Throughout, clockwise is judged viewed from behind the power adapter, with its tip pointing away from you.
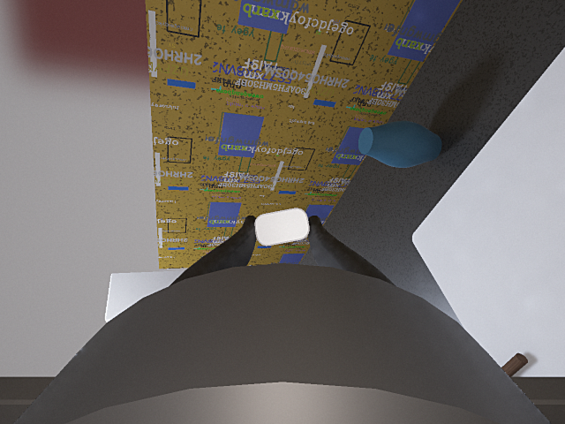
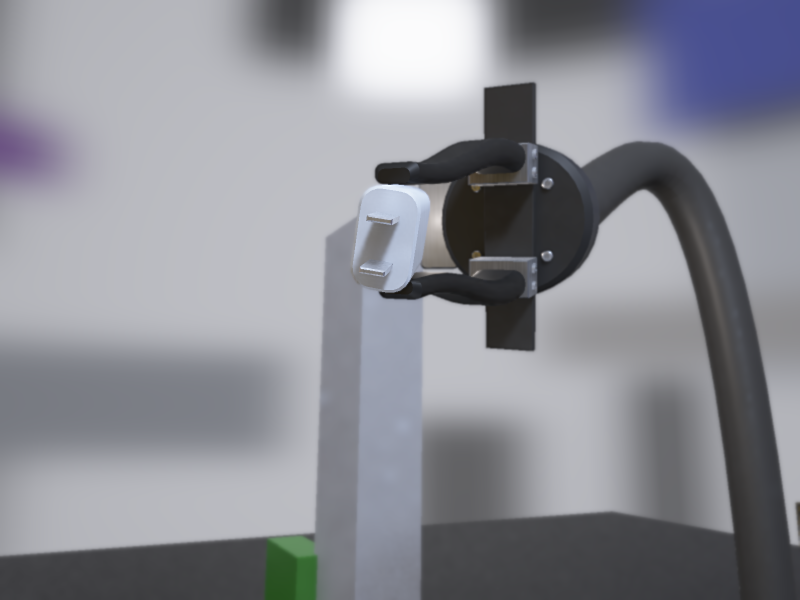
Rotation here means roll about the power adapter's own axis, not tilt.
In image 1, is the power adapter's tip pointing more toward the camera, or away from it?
away
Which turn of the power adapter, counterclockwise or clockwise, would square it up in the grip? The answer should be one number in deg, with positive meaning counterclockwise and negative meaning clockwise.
-10.4
